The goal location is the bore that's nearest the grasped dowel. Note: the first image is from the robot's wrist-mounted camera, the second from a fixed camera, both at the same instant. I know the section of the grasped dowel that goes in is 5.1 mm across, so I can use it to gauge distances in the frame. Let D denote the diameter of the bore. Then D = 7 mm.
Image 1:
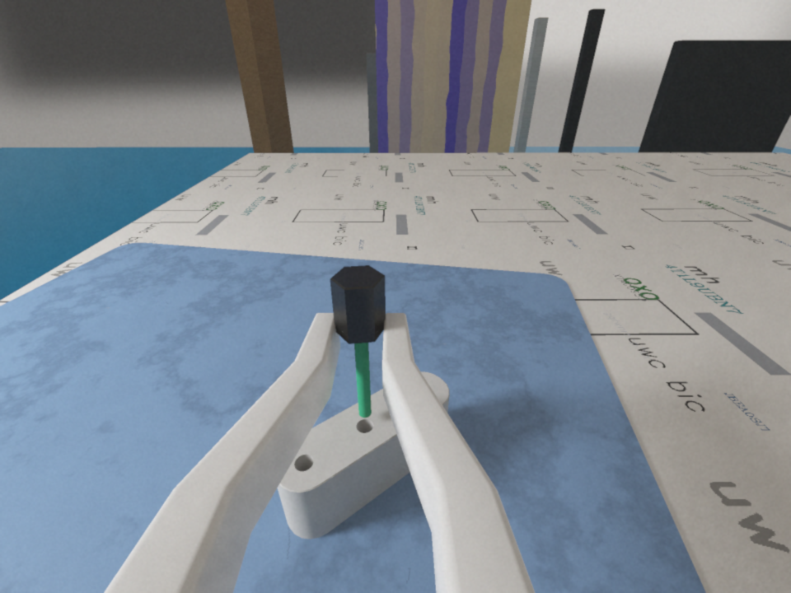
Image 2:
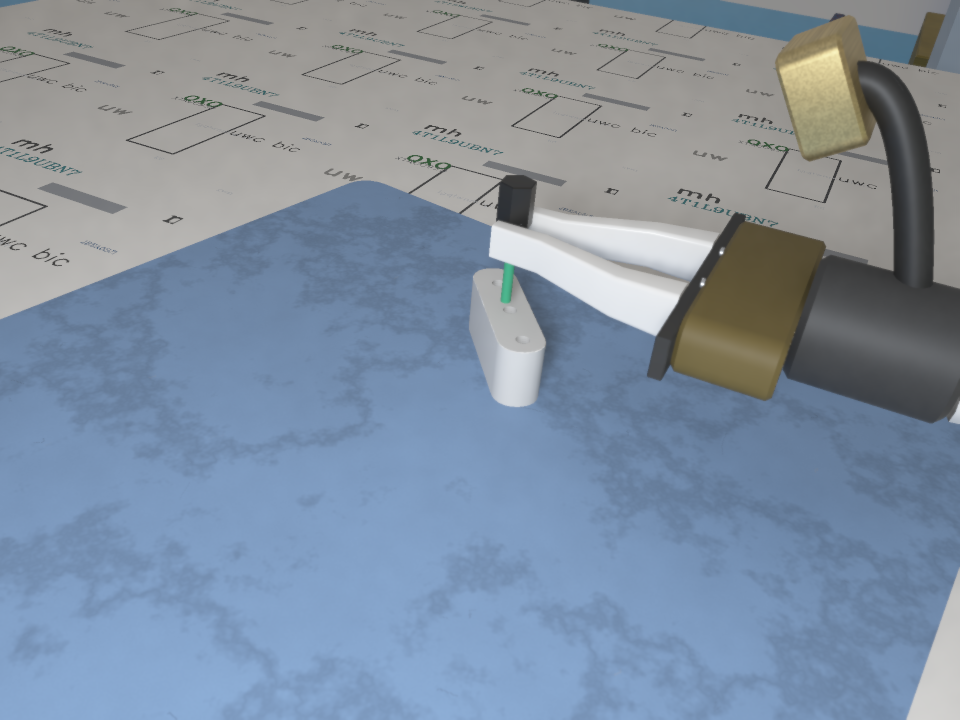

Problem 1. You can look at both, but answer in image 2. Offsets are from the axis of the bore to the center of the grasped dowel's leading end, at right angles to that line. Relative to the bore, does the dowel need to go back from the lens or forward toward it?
Forward toward the lens, 1.2 mm.
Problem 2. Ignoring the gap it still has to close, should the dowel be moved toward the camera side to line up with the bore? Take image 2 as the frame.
Yes
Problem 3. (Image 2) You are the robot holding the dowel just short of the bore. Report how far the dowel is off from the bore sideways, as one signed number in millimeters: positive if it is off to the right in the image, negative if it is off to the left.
-2.7 mm
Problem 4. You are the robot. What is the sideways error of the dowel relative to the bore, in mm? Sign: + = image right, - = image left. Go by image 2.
-2.7 mm
